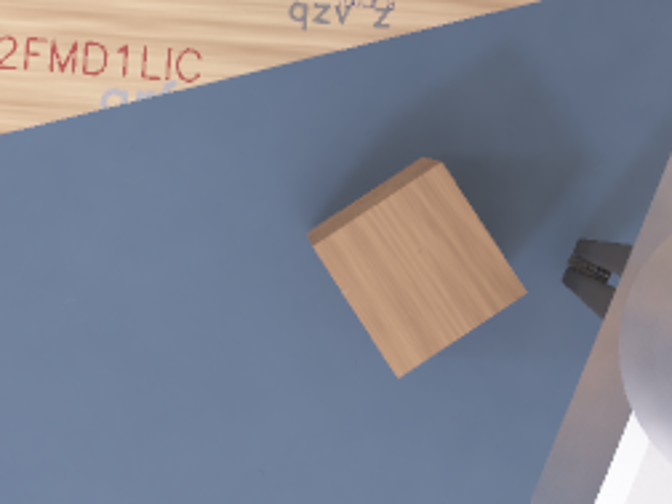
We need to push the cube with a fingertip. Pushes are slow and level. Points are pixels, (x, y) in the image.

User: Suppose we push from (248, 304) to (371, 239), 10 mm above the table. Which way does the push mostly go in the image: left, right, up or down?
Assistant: right

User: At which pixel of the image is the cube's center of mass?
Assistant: (411, 261)

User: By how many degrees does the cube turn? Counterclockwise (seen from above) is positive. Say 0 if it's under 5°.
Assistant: -28
